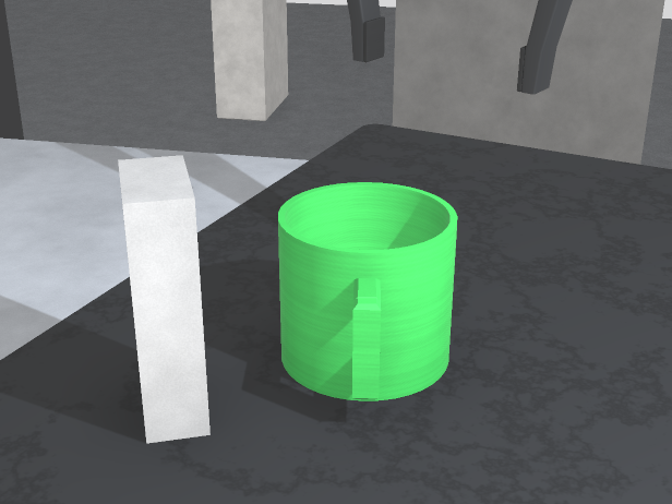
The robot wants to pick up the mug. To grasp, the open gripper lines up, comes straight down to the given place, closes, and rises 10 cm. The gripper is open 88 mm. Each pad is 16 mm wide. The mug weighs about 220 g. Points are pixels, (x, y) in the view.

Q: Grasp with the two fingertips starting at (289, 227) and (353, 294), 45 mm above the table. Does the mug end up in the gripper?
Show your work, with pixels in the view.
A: Way in: clear.
The fingers overlap it by 35 mm from their tips.
Width at the pads: 8 mm
Once gripped, the pads press on it head-on.
Weight: about 220 g
Center of mass: (365, 304), 46 mm horizontally from the middle of where it's gripped
The pads can hold that.
Answer: Yes.
